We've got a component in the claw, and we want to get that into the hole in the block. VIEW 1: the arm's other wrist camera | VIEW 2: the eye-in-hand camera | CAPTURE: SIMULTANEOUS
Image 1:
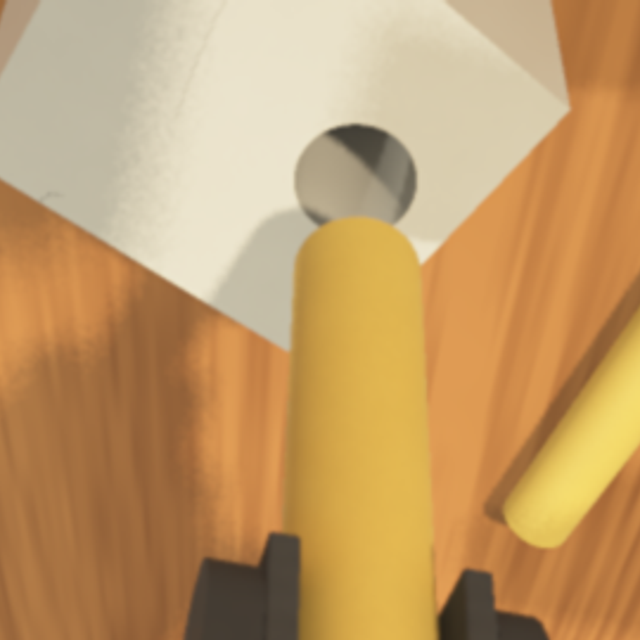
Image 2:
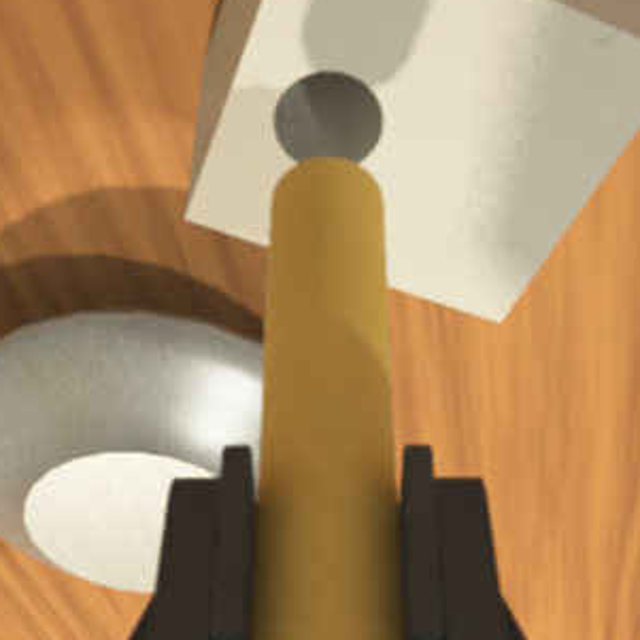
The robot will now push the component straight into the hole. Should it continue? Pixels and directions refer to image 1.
Yes. It's lined up and straight, so guide it straight in.
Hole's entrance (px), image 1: [355, 183]
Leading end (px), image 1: [357, 273]
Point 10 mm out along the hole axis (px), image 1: [355, 247]
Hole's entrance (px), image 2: [328, 123]
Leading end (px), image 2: [327, 206]
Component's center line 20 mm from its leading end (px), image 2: [327, 345]
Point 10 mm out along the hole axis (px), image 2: [328, 180]
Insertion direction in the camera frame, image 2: [0.00, -0.83, 0.56]
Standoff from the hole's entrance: 14.1 mm
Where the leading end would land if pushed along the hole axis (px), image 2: [327, 124]
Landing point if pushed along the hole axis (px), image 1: [356, 181]
